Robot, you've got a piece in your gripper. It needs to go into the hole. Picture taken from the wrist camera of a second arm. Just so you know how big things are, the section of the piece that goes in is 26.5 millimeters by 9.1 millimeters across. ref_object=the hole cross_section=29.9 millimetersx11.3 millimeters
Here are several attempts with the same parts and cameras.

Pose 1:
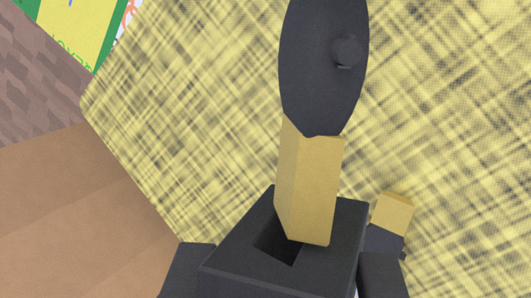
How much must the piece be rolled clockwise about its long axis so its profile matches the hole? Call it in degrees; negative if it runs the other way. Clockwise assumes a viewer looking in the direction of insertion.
+28.3
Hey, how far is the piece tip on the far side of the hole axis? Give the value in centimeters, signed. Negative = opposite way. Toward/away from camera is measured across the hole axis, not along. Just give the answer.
-0.03
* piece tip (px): (296, 221)
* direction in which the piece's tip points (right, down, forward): [-0.10, 0.95, 0.30]

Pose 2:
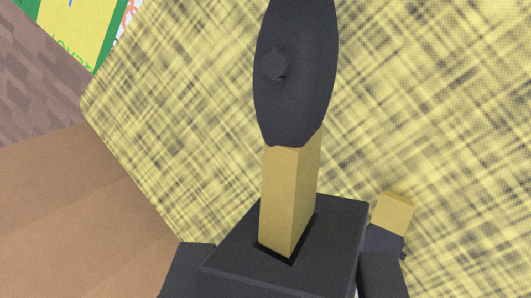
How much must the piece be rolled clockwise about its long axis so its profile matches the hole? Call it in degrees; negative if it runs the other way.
0.0
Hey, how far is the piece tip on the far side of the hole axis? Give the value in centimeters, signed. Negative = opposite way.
0.00
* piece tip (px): (286, 230)
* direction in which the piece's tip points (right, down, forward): [-0.06, 0.95, 0.31]

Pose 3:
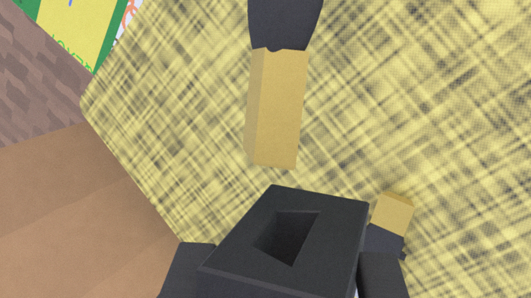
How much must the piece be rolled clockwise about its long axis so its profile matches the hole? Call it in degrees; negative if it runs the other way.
+28.8
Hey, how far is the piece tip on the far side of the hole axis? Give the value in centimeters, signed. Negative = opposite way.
+0.18
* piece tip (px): (264, 157)
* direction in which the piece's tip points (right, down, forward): [-0.11, 0.98, 0.17]

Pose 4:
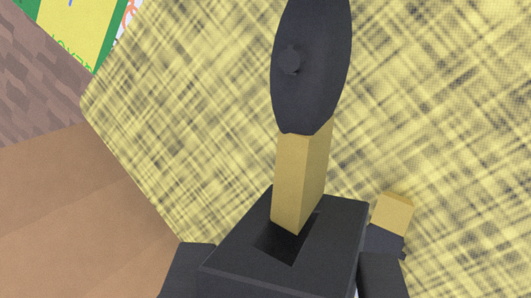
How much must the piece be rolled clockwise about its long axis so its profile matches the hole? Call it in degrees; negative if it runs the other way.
-2.9
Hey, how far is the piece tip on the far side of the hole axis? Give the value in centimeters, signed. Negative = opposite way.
+1.10
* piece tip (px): (296, 210)
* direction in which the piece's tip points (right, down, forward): [-0.08, 0.93, 0.36]

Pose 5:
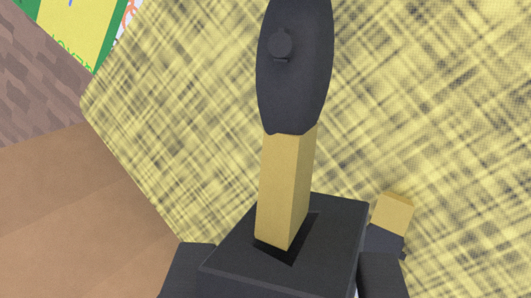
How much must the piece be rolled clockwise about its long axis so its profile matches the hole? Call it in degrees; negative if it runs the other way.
+2.7
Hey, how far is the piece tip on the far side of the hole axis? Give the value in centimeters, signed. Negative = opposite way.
-0.18
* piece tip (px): (281, 228)
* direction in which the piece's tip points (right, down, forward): [-0.09, 0.97, 0.21]

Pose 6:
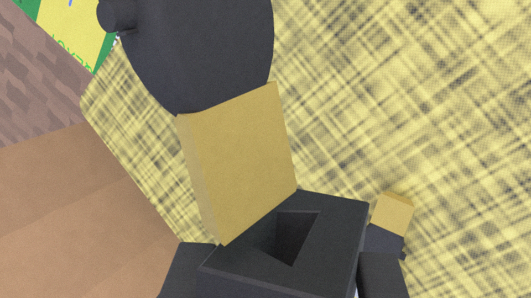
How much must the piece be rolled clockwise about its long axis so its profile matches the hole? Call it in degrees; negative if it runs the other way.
-19.0
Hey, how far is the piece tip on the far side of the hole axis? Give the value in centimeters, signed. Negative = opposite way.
-1.50
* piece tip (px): (248, 213)
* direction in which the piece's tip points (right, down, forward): [0.20, 0.93, 0.30]
